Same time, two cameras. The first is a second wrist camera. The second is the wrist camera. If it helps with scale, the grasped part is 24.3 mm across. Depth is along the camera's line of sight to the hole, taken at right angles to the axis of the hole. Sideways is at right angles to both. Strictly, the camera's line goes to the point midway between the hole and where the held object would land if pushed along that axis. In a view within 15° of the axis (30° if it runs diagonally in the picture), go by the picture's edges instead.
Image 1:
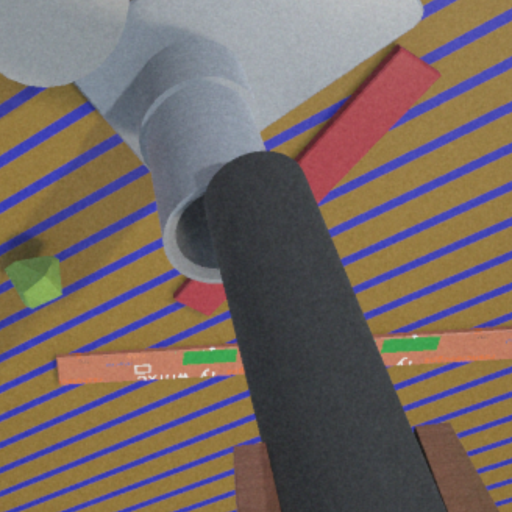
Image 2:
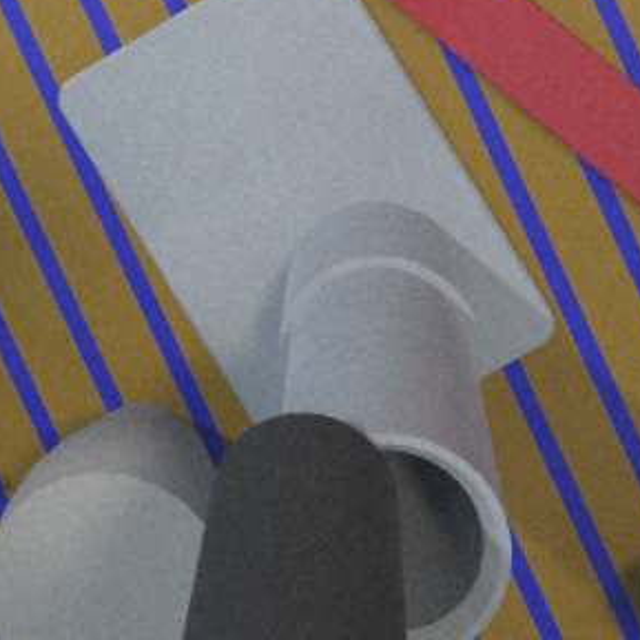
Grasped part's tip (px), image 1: (254, 195)
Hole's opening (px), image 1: (226, 234)
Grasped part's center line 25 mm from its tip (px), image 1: (274, 257)
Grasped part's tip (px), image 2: (304, 503)
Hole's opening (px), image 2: (389, 551)
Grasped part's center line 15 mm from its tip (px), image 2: (299, 582)
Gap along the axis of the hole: 1.1 mm
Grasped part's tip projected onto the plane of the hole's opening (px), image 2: (305, 498)
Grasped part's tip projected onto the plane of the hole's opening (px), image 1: (254, 193)
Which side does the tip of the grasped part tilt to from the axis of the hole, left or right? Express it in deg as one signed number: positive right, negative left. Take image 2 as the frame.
0
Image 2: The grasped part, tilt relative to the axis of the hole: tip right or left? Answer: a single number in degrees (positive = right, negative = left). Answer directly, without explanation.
0
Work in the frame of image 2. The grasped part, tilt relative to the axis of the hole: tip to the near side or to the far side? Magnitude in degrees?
0°
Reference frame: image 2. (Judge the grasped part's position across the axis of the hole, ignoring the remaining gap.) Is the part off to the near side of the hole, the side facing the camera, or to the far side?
near
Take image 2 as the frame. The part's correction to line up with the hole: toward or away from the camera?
Away
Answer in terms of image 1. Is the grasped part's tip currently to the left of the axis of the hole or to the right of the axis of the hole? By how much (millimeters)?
9.1 mm right
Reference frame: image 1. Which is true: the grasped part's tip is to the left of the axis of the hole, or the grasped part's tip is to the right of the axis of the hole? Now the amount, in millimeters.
9.1 mm right
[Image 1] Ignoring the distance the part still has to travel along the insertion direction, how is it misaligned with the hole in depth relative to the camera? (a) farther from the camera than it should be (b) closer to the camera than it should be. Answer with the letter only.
b
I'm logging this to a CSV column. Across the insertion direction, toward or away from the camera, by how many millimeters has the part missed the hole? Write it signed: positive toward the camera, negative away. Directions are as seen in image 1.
9.0
